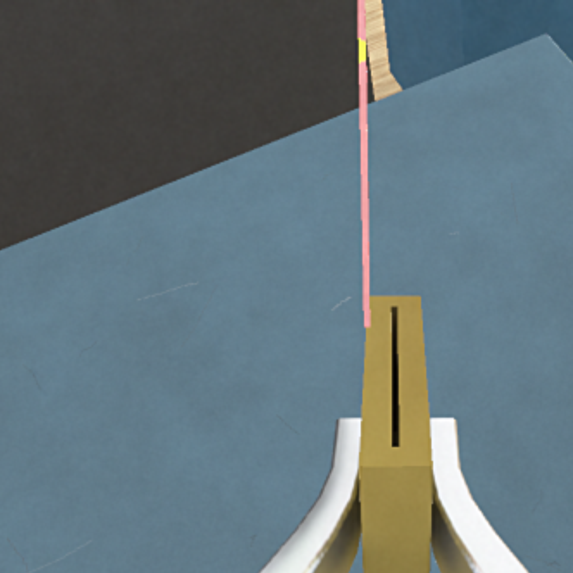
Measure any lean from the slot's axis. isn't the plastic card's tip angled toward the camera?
yes
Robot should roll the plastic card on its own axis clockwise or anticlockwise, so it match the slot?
clockwise
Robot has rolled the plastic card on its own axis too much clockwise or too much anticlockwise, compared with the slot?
anticlockwise
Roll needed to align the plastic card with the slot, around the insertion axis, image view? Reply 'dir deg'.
cw 2
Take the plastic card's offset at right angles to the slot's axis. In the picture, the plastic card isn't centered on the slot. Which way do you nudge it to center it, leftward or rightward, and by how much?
Rightward, 5.0 mm
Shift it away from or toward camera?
Away
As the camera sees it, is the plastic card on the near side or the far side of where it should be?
the near side
